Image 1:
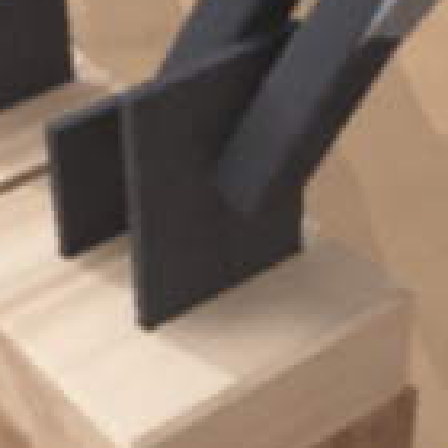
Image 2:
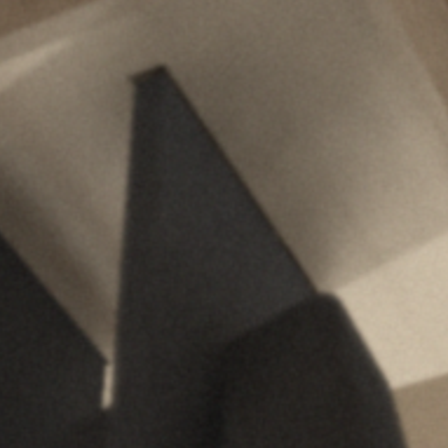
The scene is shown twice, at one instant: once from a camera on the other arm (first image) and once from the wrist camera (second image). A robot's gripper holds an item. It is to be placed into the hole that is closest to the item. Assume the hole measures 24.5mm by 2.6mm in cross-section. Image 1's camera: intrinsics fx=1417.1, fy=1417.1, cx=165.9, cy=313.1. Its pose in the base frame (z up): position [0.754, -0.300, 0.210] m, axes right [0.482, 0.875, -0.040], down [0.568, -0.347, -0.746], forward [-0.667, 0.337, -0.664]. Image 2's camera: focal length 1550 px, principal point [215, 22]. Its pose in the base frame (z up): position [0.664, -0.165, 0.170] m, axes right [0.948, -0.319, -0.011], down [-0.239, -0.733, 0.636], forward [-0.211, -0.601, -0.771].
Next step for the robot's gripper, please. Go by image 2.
It's lined up and straight, so guide it straight in.
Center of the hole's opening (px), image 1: [222, 285]
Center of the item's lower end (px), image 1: [221, 284]
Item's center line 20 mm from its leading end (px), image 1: [218, 149]
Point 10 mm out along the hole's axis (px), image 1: [220, 220]
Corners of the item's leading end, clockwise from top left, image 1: [136, 321], [291, 241], [302, 249], [146, 331]
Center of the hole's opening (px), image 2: [231, 195]
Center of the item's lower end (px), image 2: [233, 198]
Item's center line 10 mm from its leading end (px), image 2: [233, 316]
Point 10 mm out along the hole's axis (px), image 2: [231, 312]
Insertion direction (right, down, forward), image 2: [0.01, -0.64, 0.77]
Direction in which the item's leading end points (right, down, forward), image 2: [0.01, -0.64, 0.77]
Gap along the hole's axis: 0 mm
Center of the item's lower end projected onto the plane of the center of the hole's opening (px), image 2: [233, 196]
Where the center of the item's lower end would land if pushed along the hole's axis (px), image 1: [221, 285]
